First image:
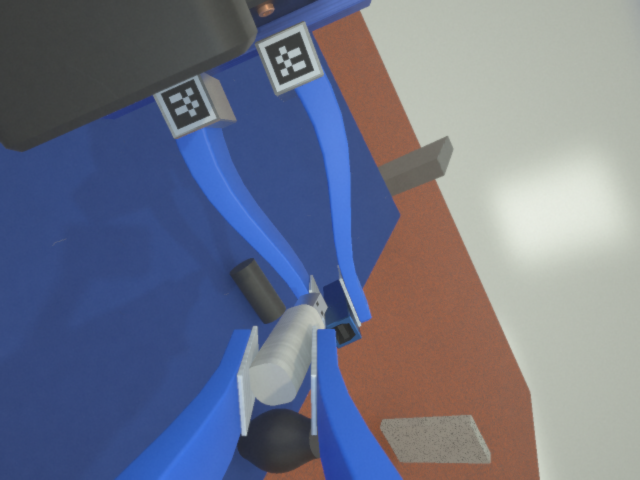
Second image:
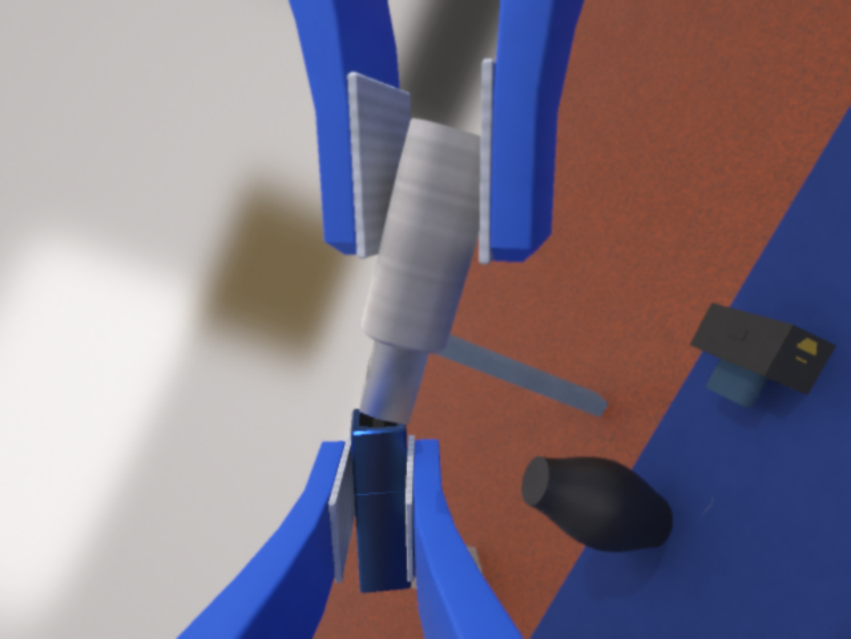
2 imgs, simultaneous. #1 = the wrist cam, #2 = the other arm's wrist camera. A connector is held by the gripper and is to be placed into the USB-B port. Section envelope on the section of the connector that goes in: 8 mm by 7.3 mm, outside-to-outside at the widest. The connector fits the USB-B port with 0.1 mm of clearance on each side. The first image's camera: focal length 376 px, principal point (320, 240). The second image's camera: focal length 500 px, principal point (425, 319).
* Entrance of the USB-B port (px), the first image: (343, 332)
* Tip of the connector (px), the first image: (314, 302)
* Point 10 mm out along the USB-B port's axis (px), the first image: (345, 348)
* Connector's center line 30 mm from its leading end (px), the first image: (284, 358)
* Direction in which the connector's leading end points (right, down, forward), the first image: [0.26, -0.35, 0.90]
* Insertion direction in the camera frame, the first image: [-0.02, -0.31, 0.95]
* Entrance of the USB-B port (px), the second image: (378, 418)
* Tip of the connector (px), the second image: (383, 407)
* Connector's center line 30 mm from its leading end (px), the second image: (436, 210)
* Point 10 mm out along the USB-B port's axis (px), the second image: (376, 370)
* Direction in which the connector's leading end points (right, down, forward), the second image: [-0.26, 0.92, 0.29]
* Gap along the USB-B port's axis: 0.012 m
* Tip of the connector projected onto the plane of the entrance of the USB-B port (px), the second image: (386, 479)
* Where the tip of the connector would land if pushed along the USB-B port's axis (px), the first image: (314, 287)
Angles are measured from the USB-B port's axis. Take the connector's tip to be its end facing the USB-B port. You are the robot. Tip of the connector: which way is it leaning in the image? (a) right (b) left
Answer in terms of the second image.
b
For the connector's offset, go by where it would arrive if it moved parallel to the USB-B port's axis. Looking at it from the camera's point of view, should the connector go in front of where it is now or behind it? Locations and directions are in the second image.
behind
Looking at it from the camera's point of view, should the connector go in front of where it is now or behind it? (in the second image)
behind
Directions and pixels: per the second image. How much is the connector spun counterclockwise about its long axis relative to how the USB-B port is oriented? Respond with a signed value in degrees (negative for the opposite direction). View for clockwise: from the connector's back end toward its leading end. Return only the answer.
-1
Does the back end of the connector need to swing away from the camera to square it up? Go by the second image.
Yes
